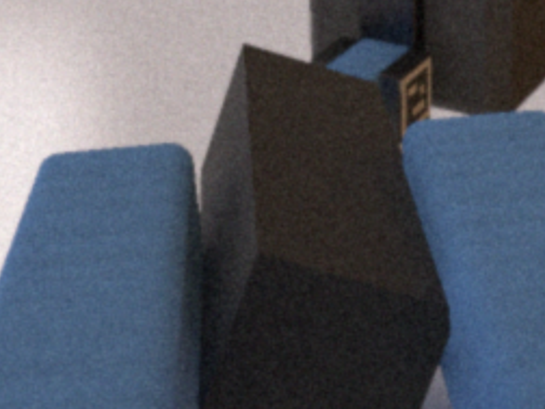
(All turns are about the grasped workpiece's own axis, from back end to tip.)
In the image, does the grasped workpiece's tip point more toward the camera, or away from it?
Away
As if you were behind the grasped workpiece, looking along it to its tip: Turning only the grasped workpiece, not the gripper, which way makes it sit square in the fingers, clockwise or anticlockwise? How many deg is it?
22.9° anticlockwise
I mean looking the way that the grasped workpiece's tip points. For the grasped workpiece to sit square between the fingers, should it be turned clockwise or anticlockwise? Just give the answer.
Anticlockwise
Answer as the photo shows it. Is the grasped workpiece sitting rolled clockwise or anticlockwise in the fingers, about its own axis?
Clockwise
